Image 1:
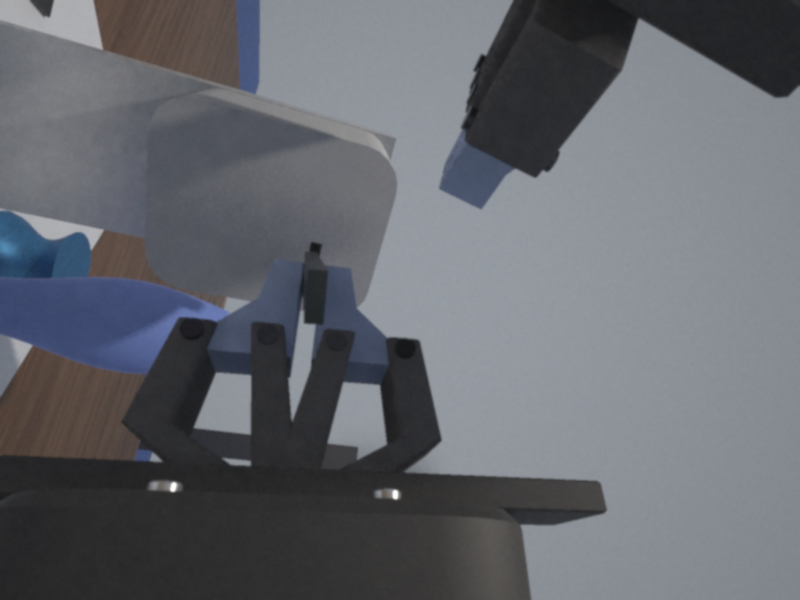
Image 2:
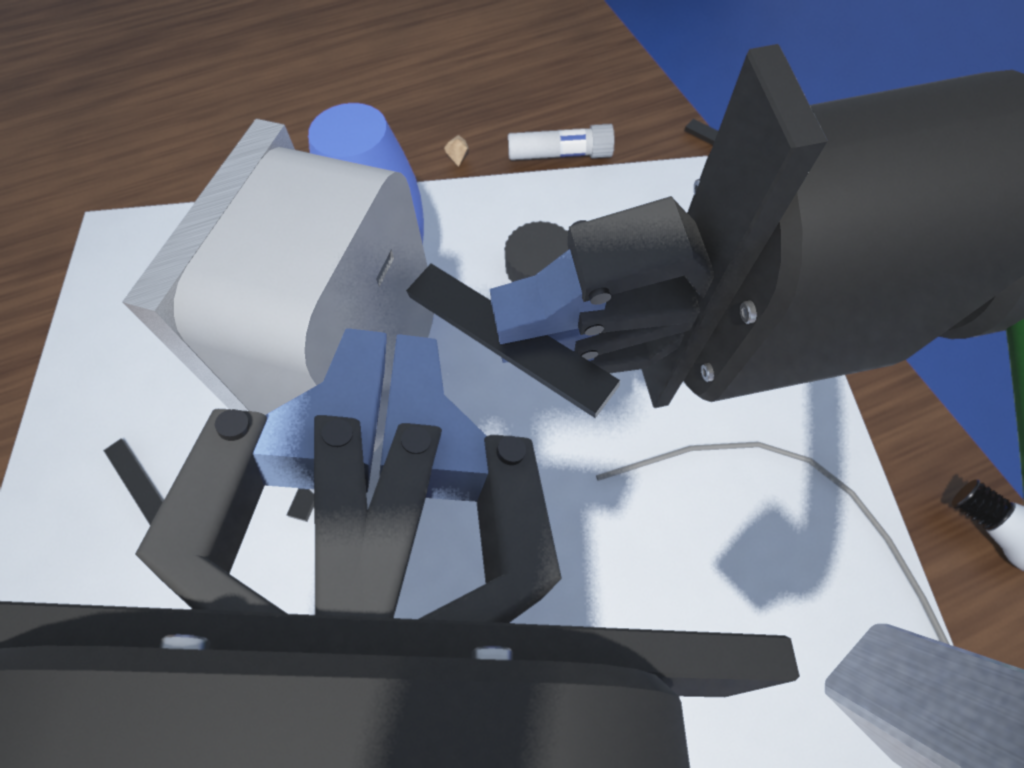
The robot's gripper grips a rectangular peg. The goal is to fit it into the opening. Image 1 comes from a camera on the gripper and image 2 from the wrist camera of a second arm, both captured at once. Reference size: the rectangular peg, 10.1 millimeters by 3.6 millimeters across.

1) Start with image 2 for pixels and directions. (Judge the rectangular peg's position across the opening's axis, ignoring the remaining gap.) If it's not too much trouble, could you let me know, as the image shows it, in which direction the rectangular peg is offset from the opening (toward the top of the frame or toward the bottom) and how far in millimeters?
Toward the bottom of the frame, 0.9 mm

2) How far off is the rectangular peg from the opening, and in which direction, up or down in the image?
0.9 mm down

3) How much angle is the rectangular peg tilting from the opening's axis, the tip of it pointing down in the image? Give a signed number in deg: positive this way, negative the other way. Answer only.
-16

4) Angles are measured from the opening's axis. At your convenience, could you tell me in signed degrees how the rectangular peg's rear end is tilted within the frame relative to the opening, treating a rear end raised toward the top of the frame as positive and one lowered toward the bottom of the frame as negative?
-16°

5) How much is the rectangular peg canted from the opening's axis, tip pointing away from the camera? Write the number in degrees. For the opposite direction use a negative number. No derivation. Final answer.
12

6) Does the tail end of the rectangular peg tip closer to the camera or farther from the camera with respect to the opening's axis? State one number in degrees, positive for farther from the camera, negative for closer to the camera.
-12

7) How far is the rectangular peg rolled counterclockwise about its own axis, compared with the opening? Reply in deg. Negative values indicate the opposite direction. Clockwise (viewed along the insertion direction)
6

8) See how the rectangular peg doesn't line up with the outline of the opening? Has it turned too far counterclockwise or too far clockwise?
counterclockwise

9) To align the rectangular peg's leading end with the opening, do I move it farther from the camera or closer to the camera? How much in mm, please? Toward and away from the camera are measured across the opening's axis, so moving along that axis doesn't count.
closer, 0.5 mm

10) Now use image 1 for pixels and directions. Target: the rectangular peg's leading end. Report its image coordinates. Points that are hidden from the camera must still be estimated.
(309, 267)

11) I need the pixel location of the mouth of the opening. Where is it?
(313, 257)

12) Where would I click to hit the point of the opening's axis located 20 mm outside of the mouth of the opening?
(310, 284)

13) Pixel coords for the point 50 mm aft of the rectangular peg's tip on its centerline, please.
(314, 290)

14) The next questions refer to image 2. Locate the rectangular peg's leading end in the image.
(420, 280)

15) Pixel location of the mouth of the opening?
(385, 268)

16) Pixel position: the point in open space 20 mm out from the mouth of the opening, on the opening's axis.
(456, 285)

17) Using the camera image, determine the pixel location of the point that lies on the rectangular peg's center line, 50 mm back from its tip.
(576, 379)

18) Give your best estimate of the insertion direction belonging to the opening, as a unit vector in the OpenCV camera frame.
[-0.95, -0.25, 0.16]

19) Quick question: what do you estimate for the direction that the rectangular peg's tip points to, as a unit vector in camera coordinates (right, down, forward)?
[-0.79, -0.53, 0.31]

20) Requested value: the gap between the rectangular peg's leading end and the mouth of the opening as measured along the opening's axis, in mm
10.0 mm

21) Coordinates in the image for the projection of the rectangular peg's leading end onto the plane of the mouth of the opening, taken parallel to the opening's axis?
(385, 271)

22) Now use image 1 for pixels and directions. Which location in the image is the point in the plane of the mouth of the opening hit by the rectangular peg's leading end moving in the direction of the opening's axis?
(311, 255)

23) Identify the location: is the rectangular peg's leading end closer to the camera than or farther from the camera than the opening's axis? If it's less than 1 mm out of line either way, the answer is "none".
none

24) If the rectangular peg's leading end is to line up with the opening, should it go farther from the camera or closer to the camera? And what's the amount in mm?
farther, 0.5 mm
